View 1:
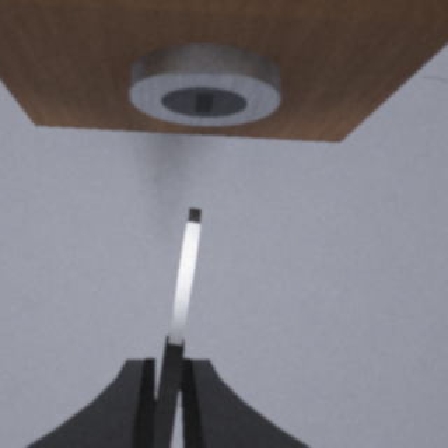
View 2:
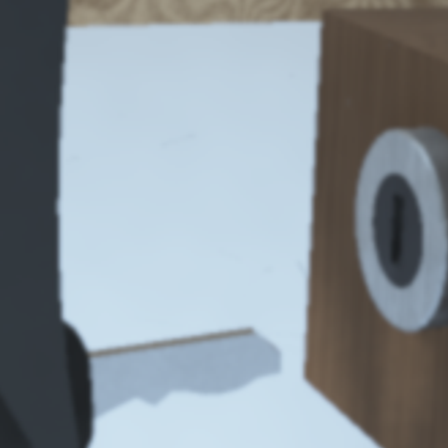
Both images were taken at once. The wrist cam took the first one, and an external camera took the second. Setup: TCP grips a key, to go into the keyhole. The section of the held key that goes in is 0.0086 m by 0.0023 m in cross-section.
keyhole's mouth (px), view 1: (203, 103)
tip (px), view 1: (195, 208)
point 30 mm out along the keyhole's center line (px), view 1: (196, 289)
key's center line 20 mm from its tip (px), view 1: (178, 321)
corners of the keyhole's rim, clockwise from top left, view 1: (196, 92), (214, 93), (210, 112), (194, 111)
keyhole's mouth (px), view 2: (397, 230)
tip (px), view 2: (278, 359)
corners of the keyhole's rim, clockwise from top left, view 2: (394, 192), (404, 198), (400, 268), (390, 262)
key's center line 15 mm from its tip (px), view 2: (158, 378)
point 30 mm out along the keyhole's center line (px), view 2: (168, 251)
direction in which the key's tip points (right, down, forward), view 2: [0.92, -0.09, 0.38]
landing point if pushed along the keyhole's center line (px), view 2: (390, 345)
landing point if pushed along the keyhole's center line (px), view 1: (198, 130)
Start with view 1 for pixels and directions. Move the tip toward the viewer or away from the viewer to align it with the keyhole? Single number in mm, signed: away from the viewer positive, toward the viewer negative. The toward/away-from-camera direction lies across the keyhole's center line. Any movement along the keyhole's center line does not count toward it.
-15.3
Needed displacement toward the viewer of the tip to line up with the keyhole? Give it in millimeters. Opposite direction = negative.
15.3
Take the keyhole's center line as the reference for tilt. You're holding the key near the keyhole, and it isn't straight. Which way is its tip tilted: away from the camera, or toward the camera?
toward
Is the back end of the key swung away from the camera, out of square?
Yes
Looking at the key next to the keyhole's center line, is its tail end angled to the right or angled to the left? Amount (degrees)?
7° left
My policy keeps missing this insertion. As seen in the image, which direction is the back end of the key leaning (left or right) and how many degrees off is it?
Left, 7 degrees
